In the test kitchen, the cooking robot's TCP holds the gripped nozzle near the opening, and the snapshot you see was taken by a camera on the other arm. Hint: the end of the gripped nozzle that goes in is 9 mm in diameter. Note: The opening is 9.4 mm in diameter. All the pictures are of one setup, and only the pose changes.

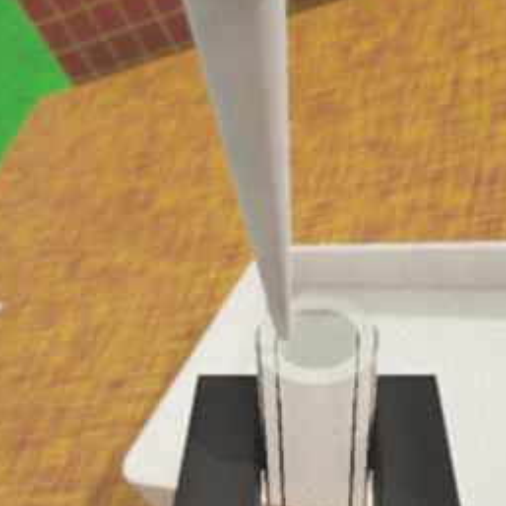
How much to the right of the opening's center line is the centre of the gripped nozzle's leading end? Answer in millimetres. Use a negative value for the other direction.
-3.5
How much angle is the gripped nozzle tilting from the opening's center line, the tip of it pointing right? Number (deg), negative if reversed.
4.7
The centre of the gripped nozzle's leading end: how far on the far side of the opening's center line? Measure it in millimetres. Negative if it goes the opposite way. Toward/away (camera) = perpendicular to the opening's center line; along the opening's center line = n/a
-1.0
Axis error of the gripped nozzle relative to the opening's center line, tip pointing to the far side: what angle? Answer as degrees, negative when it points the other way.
-1.4

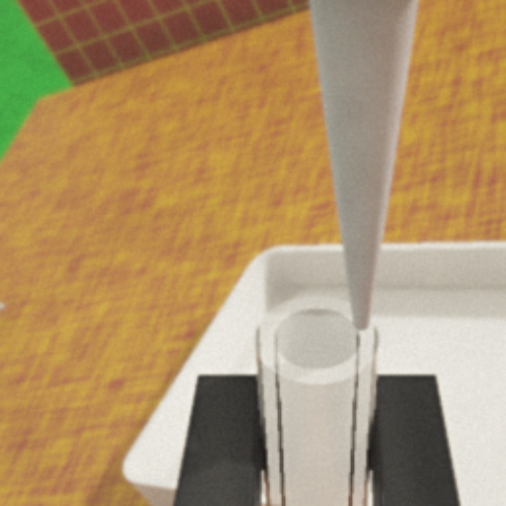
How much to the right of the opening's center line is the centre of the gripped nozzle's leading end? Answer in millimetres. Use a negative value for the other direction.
4.7
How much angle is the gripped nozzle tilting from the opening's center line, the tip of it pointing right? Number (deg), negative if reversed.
1.7
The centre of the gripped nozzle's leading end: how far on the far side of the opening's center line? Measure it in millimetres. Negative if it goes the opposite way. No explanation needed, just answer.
-1.5
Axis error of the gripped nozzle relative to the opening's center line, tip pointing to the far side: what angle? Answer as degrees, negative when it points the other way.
5.9

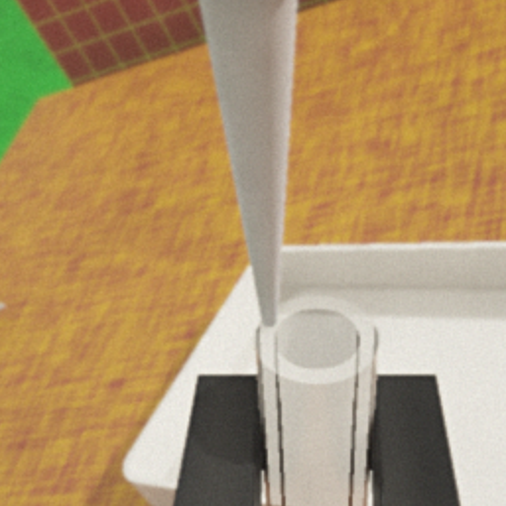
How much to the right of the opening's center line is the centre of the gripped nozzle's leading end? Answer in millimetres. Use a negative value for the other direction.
-5.2
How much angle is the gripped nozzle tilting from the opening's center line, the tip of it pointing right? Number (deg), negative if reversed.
0.6
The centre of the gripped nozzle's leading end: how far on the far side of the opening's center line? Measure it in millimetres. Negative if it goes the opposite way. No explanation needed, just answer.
2.7
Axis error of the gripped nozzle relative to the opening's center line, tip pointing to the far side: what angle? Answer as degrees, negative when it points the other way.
0.2

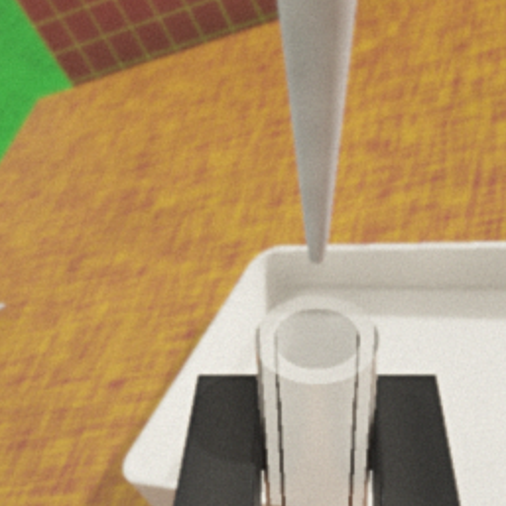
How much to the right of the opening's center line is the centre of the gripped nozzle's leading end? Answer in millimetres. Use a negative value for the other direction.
0.0
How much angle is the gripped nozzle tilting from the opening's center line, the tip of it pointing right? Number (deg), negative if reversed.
0.0
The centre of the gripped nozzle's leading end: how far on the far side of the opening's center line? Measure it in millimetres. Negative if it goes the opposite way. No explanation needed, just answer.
0.0
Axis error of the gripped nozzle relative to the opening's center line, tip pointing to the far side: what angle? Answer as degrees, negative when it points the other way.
0.0

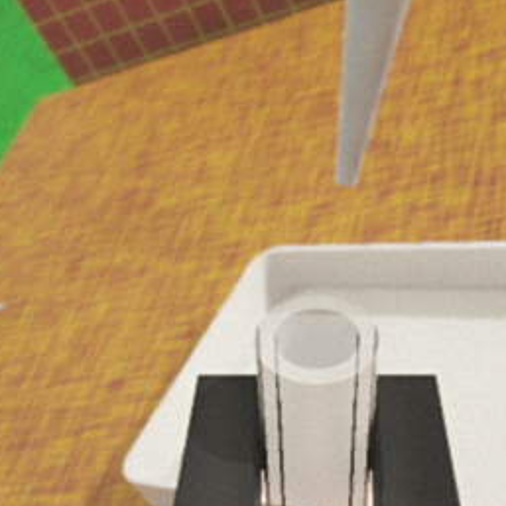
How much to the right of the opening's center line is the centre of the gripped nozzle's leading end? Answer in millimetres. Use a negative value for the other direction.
2.5
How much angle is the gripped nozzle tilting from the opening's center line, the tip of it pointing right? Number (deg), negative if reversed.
-7.0
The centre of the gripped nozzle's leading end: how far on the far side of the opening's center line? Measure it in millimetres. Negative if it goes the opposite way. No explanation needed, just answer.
-7.0
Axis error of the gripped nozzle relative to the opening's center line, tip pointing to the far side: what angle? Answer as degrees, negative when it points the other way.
1.1

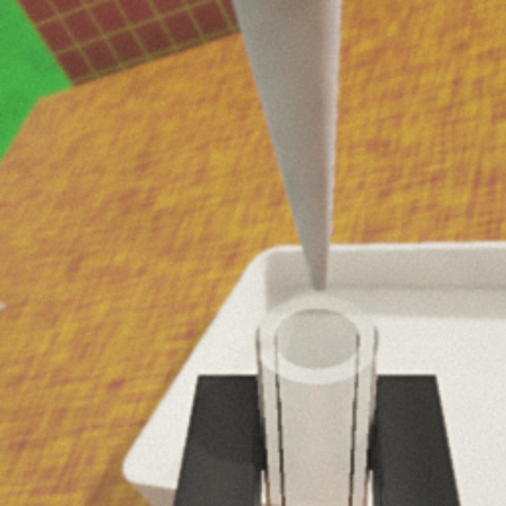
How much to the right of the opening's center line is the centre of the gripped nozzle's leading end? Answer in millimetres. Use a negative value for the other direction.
0.4
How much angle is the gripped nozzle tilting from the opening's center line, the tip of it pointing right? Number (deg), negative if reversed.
4.0
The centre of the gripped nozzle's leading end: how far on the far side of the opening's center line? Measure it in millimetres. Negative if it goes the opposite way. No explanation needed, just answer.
1.5
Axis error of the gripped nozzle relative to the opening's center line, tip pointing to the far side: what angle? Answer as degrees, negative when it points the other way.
12.8

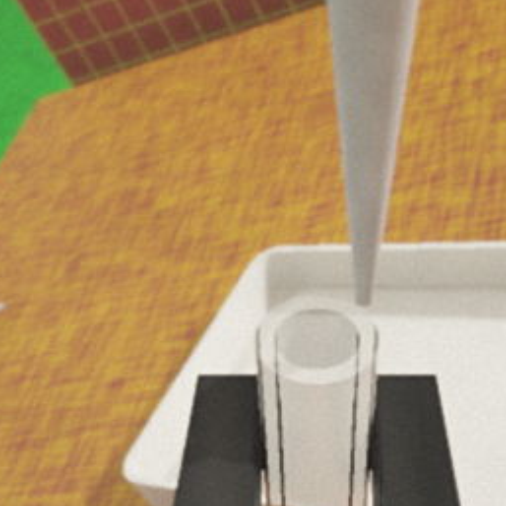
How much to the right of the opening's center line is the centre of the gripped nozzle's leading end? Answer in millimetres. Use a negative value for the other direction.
4.9
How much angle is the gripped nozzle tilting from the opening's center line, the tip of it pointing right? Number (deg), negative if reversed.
0.8
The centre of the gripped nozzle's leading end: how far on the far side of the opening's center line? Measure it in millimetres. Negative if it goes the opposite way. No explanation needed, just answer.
-1.1
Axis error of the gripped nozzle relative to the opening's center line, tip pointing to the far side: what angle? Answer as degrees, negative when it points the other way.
-0.2

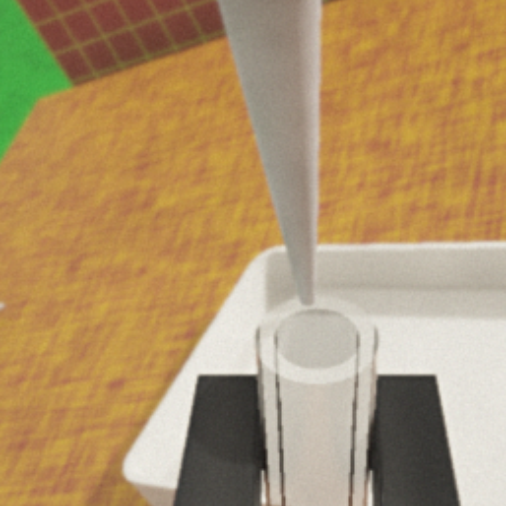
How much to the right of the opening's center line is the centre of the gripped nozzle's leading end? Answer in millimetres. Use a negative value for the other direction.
-1.0
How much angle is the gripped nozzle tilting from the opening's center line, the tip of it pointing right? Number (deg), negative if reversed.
4.3
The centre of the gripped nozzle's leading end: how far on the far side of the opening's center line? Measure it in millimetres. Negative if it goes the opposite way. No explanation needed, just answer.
3.4
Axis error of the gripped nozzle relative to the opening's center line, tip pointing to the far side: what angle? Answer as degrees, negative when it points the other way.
7.3
